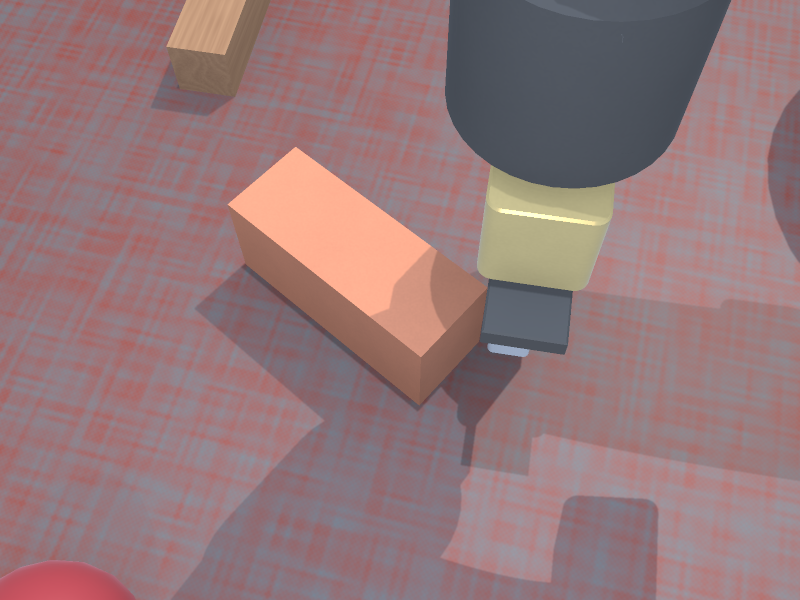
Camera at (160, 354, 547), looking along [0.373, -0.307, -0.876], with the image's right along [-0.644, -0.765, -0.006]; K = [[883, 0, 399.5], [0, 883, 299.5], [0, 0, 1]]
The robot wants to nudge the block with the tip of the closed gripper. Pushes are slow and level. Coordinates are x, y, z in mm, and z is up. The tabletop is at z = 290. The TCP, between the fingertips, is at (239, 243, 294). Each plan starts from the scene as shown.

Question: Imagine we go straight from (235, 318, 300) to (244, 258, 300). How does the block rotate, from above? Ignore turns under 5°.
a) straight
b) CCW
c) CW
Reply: b

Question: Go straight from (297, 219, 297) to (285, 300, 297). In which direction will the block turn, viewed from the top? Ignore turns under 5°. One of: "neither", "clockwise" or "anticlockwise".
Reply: anticlockwise

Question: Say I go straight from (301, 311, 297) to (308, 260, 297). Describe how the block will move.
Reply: It slides, and turns clockwise by about 50° (seen from above).

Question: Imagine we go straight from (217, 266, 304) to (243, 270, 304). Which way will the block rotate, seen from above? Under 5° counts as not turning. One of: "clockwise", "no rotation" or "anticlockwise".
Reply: no rotation
